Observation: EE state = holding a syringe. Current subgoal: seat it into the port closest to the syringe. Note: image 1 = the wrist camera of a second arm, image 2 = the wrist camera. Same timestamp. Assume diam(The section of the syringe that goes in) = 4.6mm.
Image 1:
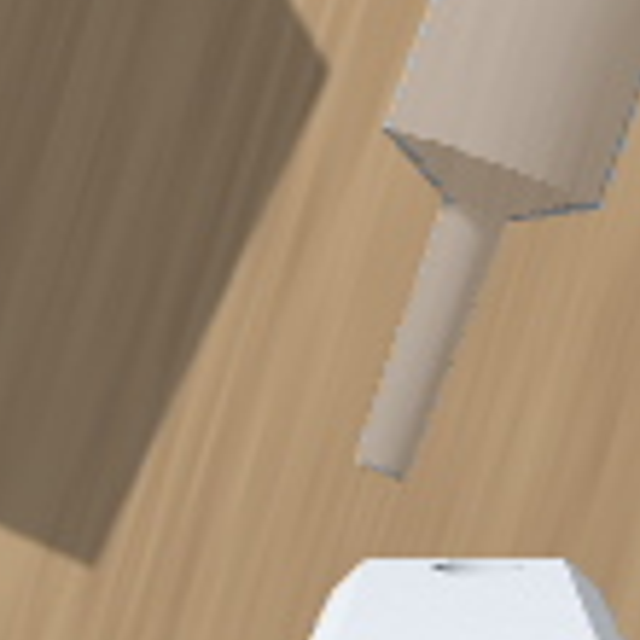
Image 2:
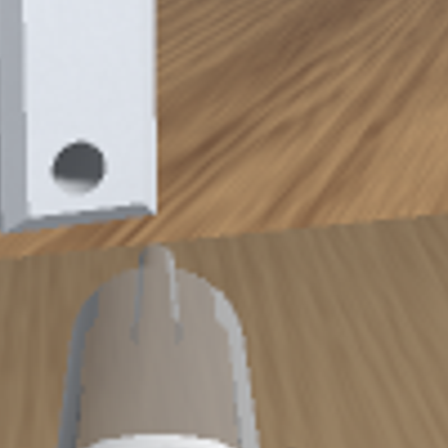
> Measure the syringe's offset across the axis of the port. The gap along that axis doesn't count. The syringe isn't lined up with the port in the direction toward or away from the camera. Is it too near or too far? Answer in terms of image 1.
Too far
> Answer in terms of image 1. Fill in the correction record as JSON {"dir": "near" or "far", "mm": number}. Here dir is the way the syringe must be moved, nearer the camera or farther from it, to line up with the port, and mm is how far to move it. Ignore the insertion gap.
{"dir": "near", "mm": 9.4}
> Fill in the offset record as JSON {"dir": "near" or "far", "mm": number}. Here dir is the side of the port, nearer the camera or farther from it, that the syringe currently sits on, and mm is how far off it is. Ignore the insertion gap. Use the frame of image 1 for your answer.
{"dir": "far", "mm": 9.4}
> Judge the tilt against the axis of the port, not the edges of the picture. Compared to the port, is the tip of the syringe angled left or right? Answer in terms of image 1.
Left.
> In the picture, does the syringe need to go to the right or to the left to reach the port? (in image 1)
It needs to go to the right.
